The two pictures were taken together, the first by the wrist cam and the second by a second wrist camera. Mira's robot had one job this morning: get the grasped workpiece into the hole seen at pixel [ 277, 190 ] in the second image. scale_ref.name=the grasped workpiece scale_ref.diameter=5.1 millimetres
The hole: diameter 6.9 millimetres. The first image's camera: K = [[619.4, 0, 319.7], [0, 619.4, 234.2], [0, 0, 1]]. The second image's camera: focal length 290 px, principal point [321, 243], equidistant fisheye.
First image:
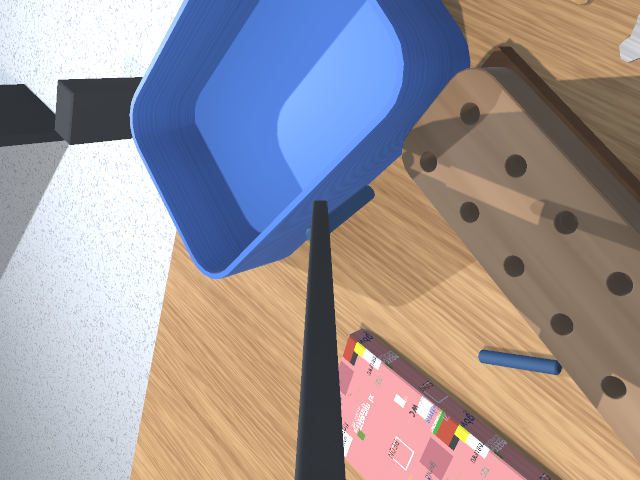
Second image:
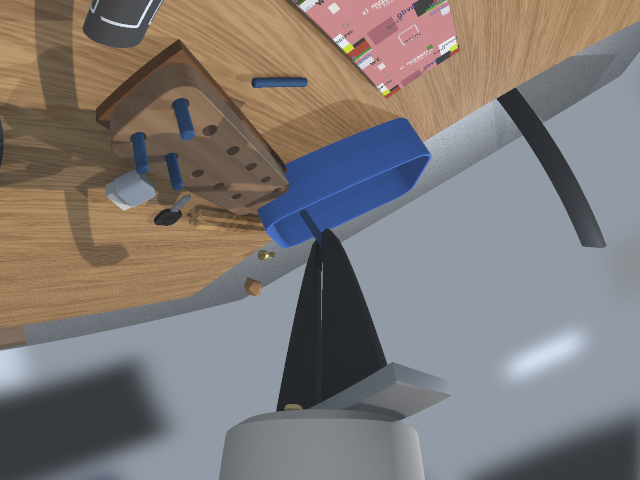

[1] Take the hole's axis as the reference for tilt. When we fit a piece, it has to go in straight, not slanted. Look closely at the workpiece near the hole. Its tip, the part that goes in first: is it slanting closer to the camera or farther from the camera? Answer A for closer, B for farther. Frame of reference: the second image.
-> B
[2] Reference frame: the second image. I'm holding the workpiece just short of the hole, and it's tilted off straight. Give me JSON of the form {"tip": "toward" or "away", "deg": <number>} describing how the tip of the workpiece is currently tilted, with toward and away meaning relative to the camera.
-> {"tip": "away", "deg": 16}
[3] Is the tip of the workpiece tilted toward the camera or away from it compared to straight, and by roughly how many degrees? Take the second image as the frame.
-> Away from the camera, 16°
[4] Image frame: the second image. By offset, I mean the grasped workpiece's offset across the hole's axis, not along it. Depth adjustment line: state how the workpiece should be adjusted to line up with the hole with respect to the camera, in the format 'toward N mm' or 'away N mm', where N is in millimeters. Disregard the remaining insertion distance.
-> away 1.5 mm
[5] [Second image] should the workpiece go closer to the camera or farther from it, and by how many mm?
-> farther from the camera, 1.5 mm
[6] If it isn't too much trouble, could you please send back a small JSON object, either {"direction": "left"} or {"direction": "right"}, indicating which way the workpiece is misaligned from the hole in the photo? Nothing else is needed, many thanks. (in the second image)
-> {"direction": "right"}
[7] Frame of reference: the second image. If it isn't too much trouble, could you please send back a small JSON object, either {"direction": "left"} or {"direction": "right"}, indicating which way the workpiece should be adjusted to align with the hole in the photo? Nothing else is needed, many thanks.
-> {"direction": "left"}
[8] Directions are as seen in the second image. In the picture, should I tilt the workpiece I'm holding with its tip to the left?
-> No
